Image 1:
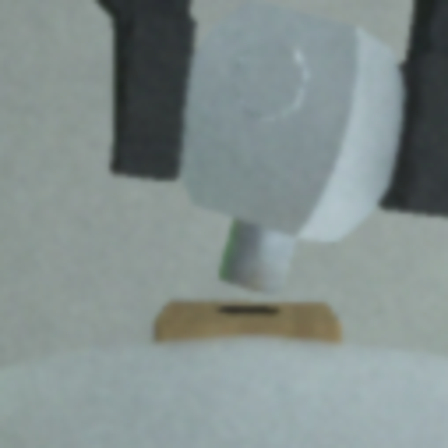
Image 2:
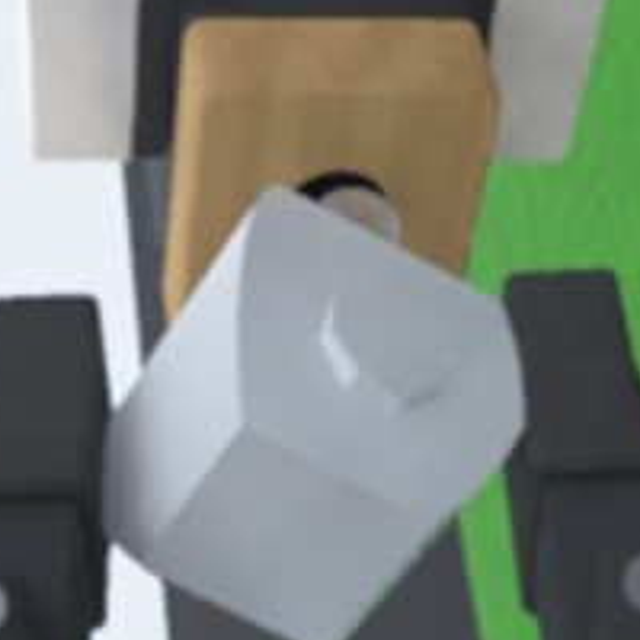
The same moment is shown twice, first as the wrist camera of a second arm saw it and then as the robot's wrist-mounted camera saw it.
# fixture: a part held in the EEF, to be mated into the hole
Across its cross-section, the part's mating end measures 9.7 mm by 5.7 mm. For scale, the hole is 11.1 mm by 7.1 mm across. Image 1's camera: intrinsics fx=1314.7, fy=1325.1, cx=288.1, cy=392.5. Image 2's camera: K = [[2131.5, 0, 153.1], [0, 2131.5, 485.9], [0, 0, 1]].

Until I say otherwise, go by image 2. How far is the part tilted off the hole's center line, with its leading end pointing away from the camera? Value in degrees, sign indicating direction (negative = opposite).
7
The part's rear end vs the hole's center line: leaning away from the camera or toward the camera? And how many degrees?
Toward, 7 deg
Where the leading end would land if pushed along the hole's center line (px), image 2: [333, 216]
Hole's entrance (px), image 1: [248, 310]
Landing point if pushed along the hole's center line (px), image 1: [248, 311]
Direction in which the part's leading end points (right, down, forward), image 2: [0.17, -0.66, 0.73]
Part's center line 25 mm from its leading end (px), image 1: [313, 58]
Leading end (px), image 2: [339, 244]
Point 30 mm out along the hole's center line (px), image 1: [251, 30]
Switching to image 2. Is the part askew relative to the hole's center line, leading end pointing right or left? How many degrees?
Right, 14 deg
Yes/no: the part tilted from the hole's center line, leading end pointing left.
No
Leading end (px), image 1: [248, 285]
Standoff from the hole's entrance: 2.9 mm
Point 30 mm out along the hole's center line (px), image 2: [409, 570]
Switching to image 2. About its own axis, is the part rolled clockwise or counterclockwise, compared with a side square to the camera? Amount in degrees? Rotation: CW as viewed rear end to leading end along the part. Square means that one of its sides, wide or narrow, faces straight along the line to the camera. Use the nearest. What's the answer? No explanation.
Clockwise, 21 deg
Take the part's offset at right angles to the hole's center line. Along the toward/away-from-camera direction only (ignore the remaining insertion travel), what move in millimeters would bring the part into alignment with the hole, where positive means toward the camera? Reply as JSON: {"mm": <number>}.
{"mm": -1.7}
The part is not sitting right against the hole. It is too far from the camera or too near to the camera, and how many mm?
Too near to the camera, by 1.7 mm.
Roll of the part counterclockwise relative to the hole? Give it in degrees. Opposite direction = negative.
-23
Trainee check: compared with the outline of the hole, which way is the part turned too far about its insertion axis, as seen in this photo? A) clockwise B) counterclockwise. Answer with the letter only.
A
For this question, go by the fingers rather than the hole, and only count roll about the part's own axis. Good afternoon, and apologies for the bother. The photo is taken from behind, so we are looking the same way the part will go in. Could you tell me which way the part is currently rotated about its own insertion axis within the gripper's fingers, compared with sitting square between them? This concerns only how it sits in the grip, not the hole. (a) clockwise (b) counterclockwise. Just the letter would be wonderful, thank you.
a
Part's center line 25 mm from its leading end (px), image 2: [291, 501]
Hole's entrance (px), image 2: [330, 238]
